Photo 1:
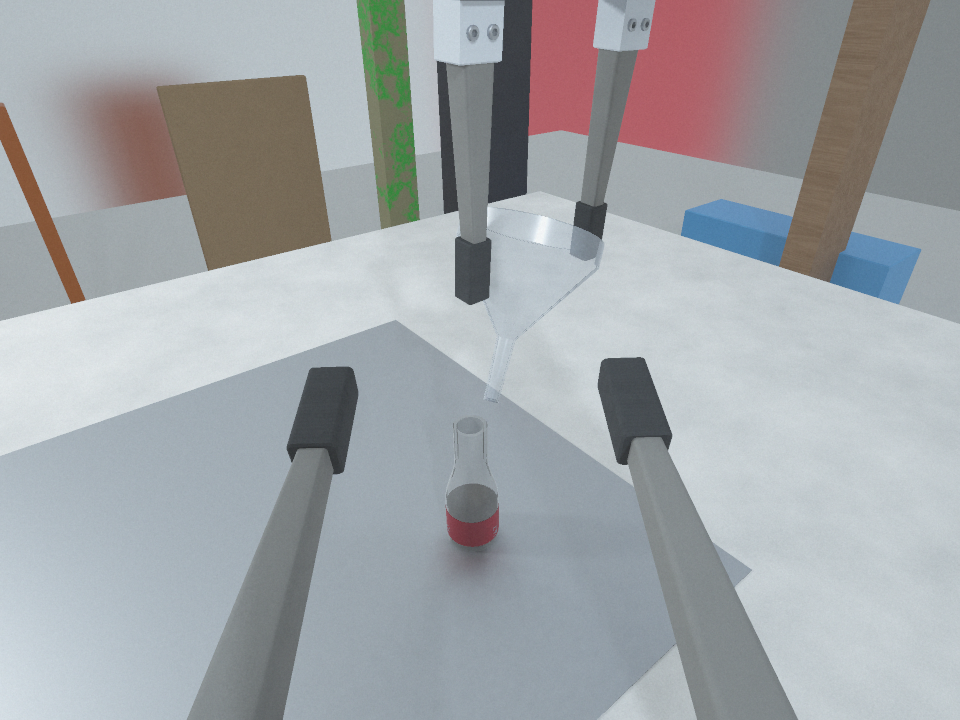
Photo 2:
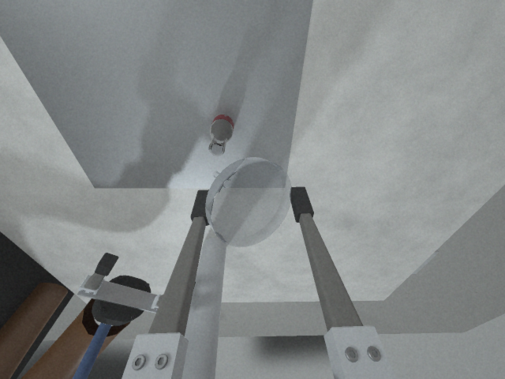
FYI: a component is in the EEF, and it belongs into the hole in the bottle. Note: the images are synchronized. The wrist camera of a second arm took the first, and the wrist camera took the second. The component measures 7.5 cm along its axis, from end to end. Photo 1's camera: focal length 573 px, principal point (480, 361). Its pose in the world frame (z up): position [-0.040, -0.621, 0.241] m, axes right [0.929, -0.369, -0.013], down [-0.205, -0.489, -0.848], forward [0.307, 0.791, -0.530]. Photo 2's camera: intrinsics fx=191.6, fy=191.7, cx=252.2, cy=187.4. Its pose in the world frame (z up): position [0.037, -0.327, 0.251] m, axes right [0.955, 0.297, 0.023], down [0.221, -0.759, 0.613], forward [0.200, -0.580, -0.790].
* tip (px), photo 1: (490, 400)
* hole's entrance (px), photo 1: (470, 425)
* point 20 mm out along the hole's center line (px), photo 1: (469, 390)
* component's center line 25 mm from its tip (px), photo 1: (504, 344)
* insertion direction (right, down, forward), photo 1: [0.01, 0.85, 0.53]
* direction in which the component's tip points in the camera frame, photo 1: [-0.23, 0.97, 0.05]
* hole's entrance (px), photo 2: (216, 149)
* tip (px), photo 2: (215, 174)
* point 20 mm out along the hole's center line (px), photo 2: (214, 158)
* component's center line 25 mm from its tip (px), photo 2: (225, 182)
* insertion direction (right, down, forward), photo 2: [-0.02, -0.61, 0.79]
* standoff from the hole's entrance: 23 mm
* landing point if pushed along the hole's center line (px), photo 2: (218, 162)
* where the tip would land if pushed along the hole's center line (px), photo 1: (491, 441)

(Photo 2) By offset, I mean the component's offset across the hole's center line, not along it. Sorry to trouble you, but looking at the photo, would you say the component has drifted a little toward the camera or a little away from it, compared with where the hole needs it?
away

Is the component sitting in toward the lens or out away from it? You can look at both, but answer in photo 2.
out

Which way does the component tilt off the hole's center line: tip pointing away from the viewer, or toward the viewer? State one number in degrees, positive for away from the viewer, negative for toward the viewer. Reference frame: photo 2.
23

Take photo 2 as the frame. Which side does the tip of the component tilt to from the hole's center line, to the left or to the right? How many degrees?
23° left

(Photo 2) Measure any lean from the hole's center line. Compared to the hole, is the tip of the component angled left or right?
Left.
